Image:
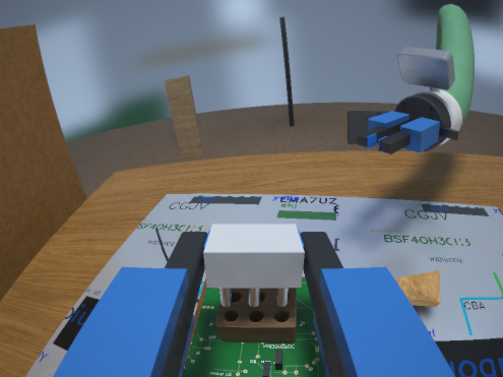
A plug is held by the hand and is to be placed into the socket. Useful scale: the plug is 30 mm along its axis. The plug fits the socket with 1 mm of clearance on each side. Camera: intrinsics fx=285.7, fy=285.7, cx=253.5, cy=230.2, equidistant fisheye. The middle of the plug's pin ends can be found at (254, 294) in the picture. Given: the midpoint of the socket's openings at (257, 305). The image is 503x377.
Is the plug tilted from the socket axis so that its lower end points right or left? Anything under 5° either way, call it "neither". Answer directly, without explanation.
left
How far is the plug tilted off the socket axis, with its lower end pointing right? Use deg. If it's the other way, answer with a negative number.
-7.8
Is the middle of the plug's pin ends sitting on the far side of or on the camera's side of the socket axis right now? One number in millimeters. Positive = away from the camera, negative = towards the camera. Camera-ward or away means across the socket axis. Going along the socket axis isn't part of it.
-2.0
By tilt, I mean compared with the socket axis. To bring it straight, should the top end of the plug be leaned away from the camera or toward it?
Lean it 9.8 degrees toward the camera.
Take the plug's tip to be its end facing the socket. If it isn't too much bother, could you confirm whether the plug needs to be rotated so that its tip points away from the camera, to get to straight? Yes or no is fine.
Yes
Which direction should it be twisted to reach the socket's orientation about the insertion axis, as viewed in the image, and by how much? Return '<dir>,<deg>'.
clockwise,6.3
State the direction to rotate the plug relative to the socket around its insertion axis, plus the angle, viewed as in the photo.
clockwise, 6.3°
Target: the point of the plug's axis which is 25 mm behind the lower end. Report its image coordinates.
(254, 246)
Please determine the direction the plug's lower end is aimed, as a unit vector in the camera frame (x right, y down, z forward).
[0.00, 0.90, 0.43]
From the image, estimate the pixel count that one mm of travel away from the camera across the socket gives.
1.6
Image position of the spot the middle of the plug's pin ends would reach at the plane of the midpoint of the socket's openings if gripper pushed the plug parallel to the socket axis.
(256, 309)
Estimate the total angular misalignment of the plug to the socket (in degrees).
12.5°
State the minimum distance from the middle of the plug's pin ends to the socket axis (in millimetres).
2.1 mm
